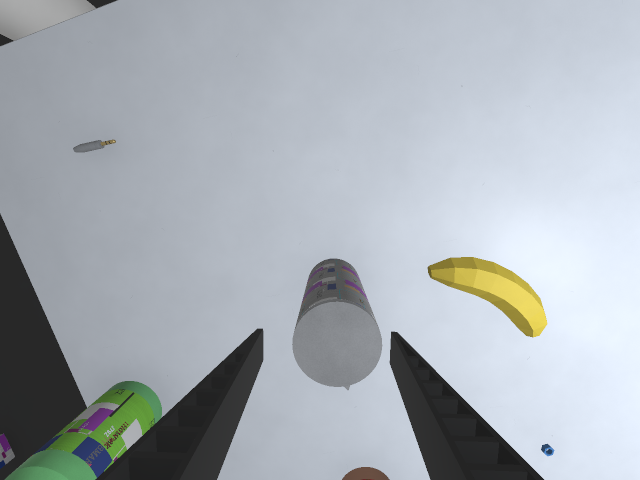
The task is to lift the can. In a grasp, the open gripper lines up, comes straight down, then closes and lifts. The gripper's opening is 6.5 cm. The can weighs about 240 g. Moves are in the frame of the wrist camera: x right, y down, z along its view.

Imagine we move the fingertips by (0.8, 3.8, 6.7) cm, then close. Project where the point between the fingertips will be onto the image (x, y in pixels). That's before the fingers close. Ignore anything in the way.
(334, 366)

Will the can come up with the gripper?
No

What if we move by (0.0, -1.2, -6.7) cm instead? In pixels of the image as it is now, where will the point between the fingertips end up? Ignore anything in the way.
(331, 380)

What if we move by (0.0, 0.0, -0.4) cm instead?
(326, 348)
